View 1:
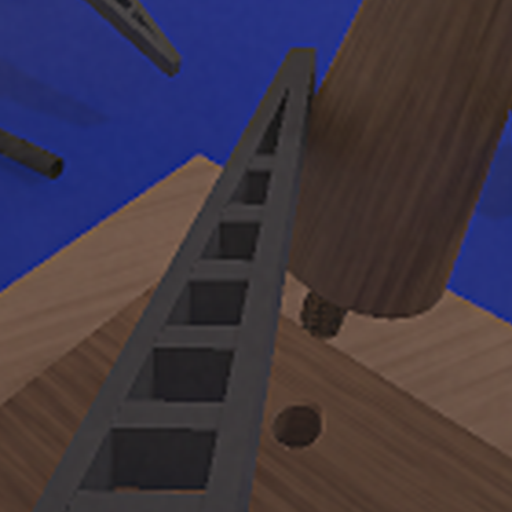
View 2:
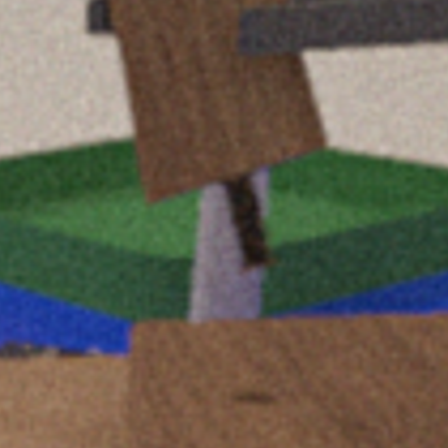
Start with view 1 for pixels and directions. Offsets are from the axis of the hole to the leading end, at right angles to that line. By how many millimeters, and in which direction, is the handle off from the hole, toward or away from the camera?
2.0 mm toward the camera

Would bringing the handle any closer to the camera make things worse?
Yes

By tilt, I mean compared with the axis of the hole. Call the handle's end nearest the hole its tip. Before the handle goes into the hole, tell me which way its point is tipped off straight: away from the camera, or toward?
Toward

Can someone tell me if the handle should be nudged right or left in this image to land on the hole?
It should be nudged left.

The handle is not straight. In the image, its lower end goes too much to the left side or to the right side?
left

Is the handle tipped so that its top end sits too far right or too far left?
right
